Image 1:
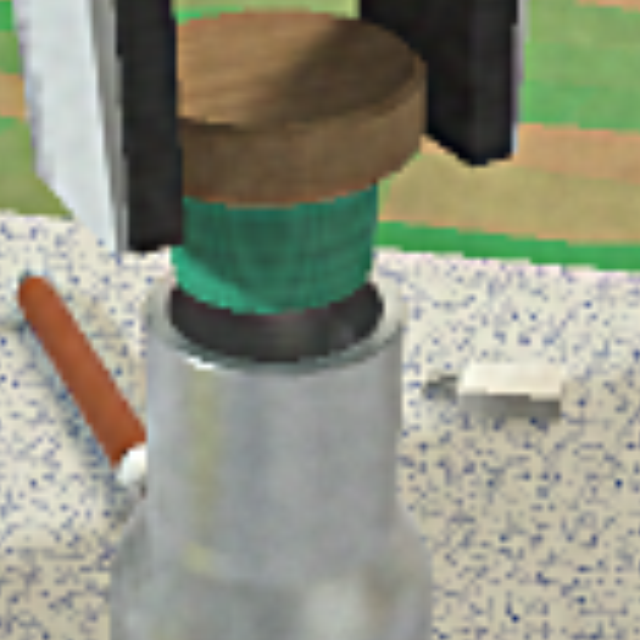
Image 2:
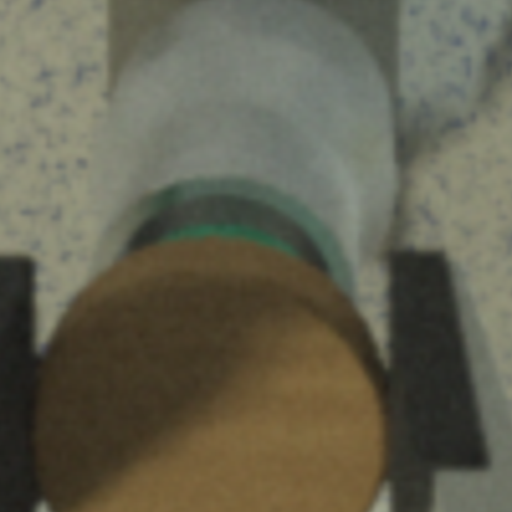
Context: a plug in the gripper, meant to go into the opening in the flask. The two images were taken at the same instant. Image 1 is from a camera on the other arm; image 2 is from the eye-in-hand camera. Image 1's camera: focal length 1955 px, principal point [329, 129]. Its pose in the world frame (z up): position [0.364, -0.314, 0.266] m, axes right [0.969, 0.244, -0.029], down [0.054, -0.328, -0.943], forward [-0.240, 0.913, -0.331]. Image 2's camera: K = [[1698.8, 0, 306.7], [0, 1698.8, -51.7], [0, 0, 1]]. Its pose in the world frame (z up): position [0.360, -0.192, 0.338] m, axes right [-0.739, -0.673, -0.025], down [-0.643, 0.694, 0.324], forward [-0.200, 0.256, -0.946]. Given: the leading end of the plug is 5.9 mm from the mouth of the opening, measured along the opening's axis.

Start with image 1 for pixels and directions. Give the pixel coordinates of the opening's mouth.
[275, 304]
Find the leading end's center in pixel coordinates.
[273, 261]
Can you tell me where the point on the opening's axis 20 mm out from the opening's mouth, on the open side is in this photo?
[276, 152]
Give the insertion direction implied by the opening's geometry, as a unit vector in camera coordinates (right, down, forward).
[-0.02, 0.91, 0.42]
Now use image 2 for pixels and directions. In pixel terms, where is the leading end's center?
[220, 325]
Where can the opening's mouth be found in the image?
[221, 303]
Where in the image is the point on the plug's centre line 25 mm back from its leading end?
[208, 442]
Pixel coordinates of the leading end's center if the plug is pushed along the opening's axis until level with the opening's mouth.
[224, 302]
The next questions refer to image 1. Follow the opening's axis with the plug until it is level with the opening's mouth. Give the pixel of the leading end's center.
[273, 305]
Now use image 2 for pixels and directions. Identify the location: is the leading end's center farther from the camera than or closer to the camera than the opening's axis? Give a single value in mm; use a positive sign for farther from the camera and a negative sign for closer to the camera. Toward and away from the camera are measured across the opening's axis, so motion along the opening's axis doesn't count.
0
